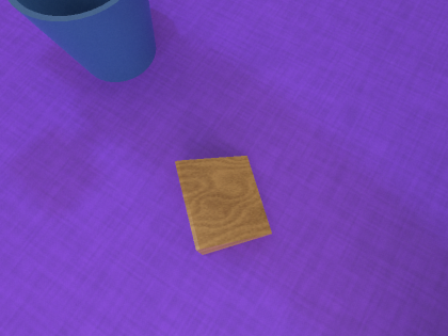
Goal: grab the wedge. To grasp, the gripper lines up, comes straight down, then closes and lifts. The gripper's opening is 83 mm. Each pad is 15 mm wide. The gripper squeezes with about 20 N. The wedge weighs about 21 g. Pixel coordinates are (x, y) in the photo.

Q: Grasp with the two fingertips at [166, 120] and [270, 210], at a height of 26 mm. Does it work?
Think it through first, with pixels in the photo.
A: Way in: clear.
Between the pads: nothing. They close 4 mm short of it.
Answer: No
